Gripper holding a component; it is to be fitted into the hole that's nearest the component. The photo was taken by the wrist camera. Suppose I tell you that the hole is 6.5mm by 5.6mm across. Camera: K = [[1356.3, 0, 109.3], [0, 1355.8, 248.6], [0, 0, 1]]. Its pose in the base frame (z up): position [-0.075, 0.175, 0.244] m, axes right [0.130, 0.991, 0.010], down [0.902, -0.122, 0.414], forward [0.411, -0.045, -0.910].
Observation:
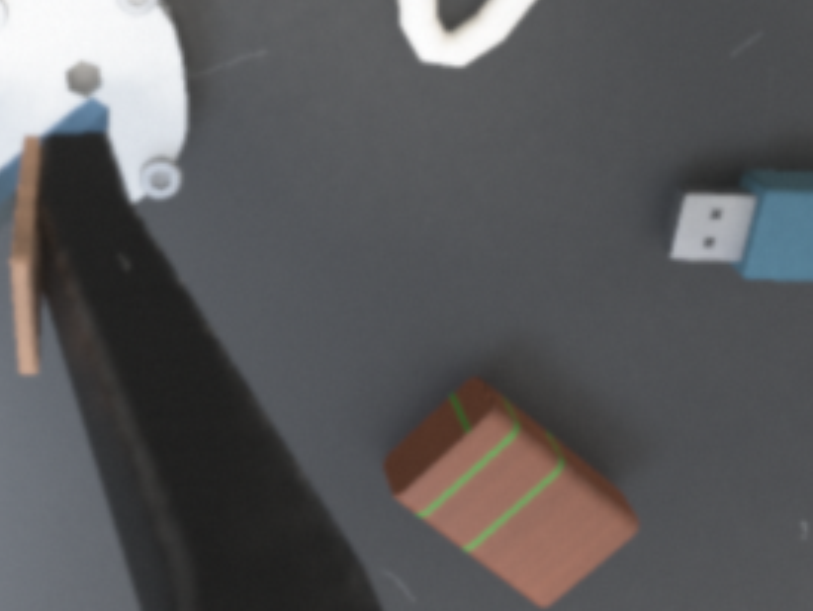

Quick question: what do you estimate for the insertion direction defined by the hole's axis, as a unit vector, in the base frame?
[0.00, 0.00, -1.00]

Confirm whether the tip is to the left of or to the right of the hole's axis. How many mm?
right, 1.6 mm

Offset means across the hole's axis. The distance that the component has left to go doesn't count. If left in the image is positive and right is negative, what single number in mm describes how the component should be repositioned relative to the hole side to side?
+1.6 mm

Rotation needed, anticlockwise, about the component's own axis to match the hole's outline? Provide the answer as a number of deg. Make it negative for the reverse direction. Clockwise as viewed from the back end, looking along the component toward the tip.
5

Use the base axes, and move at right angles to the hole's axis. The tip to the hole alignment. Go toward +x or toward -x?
+x

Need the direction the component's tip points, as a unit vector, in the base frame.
[0.08, 0.30, -0.95]

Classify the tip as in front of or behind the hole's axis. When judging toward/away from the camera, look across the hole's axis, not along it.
in front

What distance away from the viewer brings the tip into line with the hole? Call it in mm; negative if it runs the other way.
1.3

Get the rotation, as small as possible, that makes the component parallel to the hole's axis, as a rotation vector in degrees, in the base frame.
[-17, 5, 0]

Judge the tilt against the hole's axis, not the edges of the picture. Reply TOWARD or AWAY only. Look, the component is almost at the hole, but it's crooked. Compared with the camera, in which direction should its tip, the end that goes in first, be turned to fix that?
TOWARD

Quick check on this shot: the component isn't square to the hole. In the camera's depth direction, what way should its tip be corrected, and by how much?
Toward the camera, 2°

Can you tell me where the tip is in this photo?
[94, 115]

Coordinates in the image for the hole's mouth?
[83, 78]

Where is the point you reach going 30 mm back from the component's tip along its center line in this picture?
[18, 181]

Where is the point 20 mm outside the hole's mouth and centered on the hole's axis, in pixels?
[82, 120]

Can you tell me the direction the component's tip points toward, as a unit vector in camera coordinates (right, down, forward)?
[0.30, -0.35, 0.89]

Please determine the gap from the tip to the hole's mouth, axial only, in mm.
21.5 mm

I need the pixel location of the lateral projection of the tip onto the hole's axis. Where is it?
[82, 124]

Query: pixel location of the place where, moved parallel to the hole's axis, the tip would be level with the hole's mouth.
[94, 71]

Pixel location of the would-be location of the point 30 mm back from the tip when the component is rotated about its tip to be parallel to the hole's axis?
[93, 195]
